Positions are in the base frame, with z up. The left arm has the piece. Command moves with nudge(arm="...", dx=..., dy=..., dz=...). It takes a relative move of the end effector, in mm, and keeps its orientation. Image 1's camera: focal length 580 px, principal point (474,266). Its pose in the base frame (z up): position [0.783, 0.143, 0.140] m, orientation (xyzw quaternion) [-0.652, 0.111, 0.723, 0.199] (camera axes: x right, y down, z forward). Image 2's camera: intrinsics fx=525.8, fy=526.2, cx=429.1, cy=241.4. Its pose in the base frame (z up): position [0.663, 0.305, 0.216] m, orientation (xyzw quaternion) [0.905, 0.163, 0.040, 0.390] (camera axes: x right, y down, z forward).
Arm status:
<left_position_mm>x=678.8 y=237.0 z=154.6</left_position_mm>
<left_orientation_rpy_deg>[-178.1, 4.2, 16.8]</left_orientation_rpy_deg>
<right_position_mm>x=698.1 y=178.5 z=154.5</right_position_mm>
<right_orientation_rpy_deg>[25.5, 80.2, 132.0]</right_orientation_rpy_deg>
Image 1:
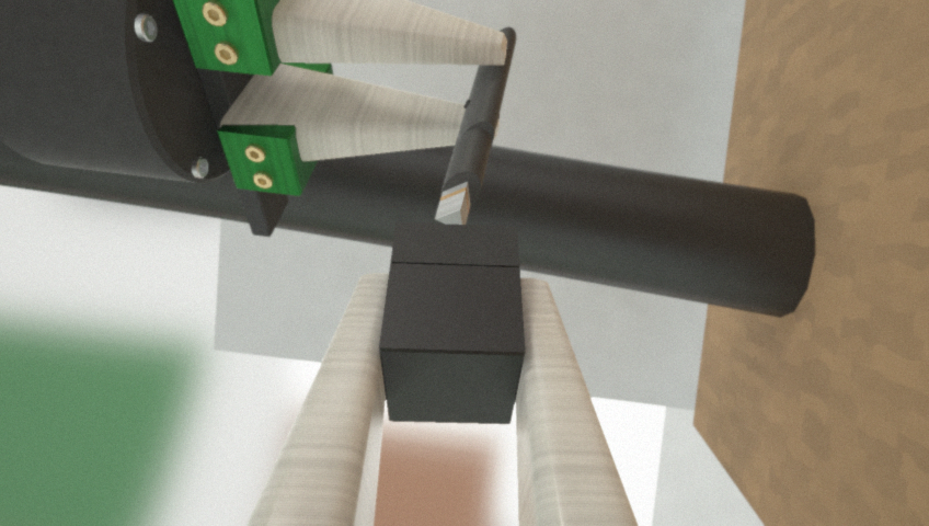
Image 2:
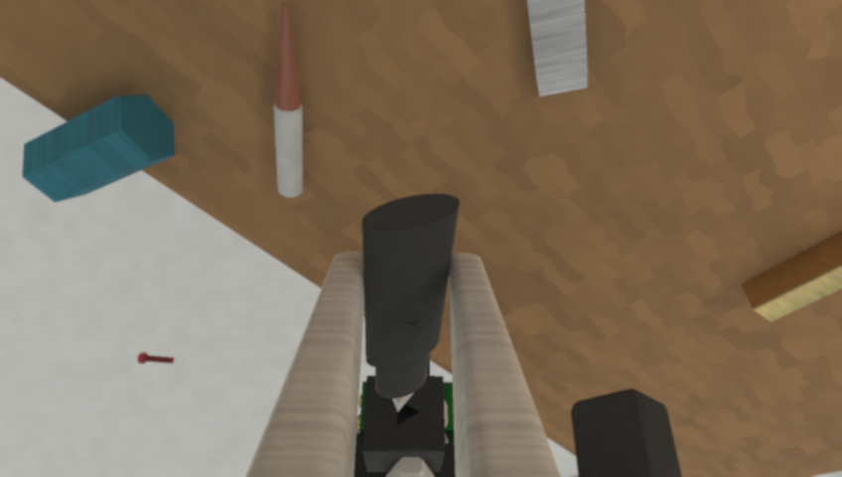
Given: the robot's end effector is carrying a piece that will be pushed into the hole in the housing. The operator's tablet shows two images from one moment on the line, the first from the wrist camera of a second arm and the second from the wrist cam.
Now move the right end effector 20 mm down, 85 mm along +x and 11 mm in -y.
nudge(arm="right", dx=85.0, dy=-11.0, dz=-20.0)
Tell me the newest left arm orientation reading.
[-178.1, 4.2, 16.8]
